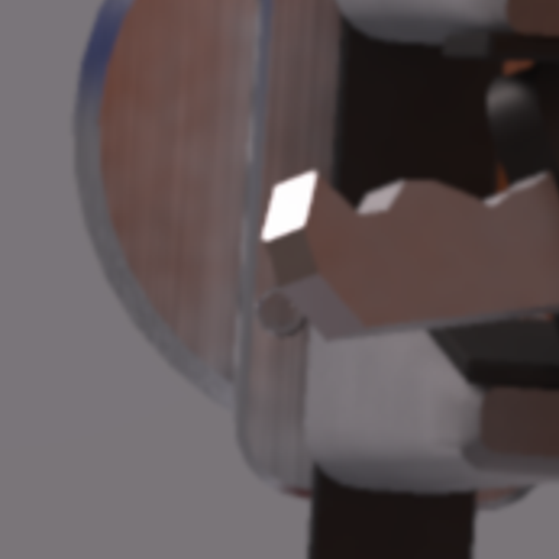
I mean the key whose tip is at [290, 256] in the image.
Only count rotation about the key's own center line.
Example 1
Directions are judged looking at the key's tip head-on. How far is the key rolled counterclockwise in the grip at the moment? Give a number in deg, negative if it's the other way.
24
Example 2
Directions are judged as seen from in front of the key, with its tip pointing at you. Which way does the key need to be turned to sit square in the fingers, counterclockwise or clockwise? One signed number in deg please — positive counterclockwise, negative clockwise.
-24
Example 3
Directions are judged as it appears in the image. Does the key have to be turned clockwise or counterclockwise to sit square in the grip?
Clockwise
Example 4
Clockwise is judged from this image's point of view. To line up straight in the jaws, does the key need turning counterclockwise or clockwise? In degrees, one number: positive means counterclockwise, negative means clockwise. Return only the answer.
-24
